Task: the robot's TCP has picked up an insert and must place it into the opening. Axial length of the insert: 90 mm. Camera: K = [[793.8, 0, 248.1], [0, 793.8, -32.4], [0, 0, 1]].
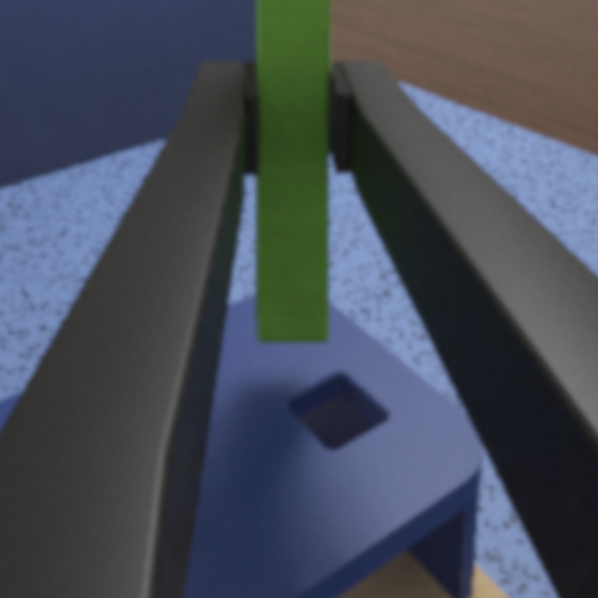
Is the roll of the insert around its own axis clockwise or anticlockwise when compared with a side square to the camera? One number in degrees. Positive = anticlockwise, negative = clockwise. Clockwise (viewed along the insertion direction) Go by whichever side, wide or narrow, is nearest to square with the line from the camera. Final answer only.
4
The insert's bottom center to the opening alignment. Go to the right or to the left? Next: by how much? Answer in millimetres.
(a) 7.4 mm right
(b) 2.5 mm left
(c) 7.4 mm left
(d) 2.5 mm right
a
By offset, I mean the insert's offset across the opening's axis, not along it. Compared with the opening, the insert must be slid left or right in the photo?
Right
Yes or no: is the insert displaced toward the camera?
No
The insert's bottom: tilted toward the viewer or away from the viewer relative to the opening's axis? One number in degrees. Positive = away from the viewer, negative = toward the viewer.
-11
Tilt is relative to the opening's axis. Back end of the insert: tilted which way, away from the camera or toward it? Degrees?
Away from the camera, 11°
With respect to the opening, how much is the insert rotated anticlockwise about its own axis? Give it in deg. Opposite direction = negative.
-32
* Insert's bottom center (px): (290, 326)
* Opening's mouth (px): (336, 408)
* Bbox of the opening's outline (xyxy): [283, 371, 390, 450]
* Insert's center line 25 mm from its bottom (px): (291, 173)
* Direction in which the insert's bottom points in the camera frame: [0.00, 1.00, 0.02]
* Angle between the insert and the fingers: 100 degrees
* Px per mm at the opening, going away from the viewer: 4.8
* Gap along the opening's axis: 9.6 mm
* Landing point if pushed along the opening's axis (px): (290, 378)
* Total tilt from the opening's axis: 11 degrees
